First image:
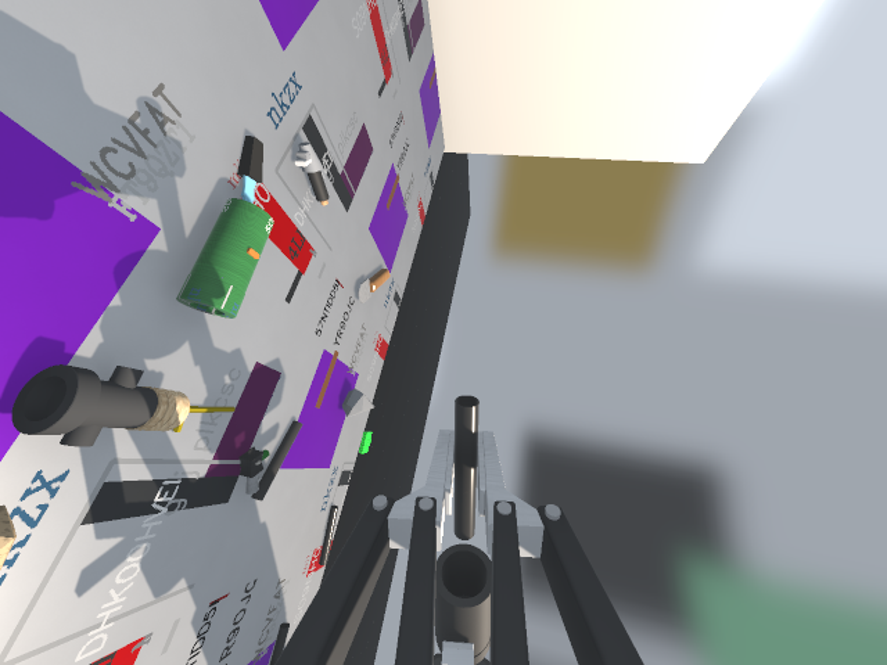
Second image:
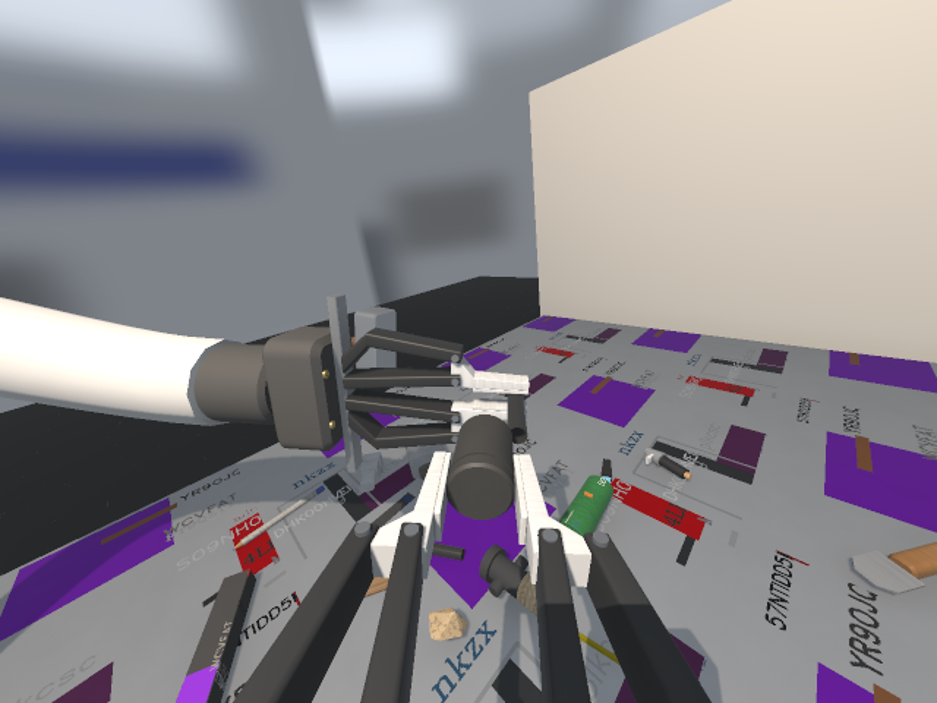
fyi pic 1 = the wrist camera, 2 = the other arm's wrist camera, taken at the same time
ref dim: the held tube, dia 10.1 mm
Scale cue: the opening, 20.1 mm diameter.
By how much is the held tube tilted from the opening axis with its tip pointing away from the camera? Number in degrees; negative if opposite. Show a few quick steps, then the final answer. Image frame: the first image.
If it were straight, the held tube would be seen about 40° from end-on
It's seen about 40° from end-on
Its tail end leans 40 - 40 = 0°
Final answer: 0
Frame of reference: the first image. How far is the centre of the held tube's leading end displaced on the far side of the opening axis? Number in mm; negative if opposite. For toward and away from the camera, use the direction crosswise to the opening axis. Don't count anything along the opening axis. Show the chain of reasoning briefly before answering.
The first image: tip at [464, 530], opening at [464, 572]
The second image: tip at [517, 435], opening at [485, 438]
Let g be the gap along the axis, d the offset away from the first image's camera, and s the offset to the right in the first image
s ≈ -0.2 mm
In the first image it looks 16.0 mm out along the axis: 0.57 g + 0.82 d = 16.0
In the second image it looks 16.0 mm across the axis (right is positive): 1.0 d - 0.06 s = 16.0
Solving: g = 5.1 mm, d = 16.0 mm
Final answer: 16.0
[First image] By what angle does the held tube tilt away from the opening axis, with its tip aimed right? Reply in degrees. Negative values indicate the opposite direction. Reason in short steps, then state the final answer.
Tip at [464, 530]
50 mm back along its center line: [466, 442]
If it were straight, that would be at [465, 442]
The difference has a component of 0.5 px right
At about 2.3 px/mm, that's 0.5 / 2.3 = 0.2 mm
Its tail end leans asin(0.2 / 50) = 0° that way
Final answer: 0
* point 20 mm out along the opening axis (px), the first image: [464, 538]
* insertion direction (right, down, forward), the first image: [0.00, 0.96, 0.29]
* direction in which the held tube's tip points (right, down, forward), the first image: [0.00, 0.96, 0.29]
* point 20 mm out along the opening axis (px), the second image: [487, 418]
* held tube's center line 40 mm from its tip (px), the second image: [515, 400]
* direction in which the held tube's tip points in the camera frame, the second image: [-0.09, 0.30, -0.95]
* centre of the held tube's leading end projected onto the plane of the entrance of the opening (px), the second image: [517, 441]
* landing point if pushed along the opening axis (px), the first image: [464, 538]
